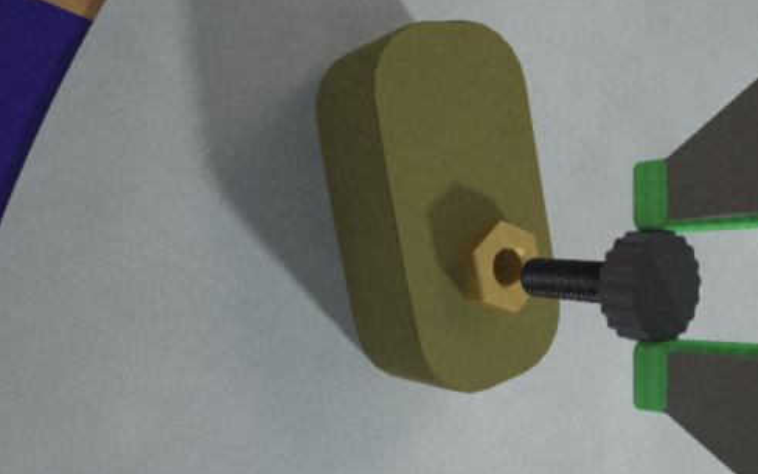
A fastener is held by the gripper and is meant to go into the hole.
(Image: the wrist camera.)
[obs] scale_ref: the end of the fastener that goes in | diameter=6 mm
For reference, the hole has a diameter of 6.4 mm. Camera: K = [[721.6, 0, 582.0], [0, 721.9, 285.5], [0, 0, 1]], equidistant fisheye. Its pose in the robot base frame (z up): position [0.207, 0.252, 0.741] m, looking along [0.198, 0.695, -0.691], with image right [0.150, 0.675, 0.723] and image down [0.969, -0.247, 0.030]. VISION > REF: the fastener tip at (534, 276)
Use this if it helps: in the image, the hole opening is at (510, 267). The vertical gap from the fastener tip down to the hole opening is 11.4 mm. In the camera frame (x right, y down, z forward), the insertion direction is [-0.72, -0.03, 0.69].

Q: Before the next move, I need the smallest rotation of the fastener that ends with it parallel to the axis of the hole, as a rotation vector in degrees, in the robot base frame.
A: [-1, -2, 0]
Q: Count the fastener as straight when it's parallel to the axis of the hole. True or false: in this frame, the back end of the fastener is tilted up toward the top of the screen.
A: False
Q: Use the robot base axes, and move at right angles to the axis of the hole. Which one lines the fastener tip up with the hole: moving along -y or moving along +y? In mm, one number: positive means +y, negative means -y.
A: 5.2
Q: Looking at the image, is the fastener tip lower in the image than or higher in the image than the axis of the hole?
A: Lower
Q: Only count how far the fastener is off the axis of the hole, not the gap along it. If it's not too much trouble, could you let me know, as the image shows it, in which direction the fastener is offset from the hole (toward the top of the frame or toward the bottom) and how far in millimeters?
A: Toward the bottom of the frame, 1.5 mm
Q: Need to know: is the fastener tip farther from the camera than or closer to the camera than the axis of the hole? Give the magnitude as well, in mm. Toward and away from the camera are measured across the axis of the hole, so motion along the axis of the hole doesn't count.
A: 5.0 mm closer
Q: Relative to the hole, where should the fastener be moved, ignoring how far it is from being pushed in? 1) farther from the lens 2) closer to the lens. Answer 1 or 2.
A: 1
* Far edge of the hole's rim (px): (524, 267)
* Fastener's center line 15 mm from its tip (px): (609, 283)
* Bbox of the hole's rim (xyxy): [495, 247, 524, 286]
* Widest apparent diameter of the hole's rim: 38 px
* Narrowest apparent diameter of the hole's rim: 29 px
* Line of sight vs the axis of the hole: 40.6 degrees
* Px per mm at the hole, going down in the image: 6.0
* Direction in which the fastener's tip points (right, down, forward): [-0.72, -0.06, 0.69]
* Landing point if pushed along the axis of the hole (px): (486, 275)
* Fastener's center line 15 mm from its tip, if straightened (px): (609, 279)
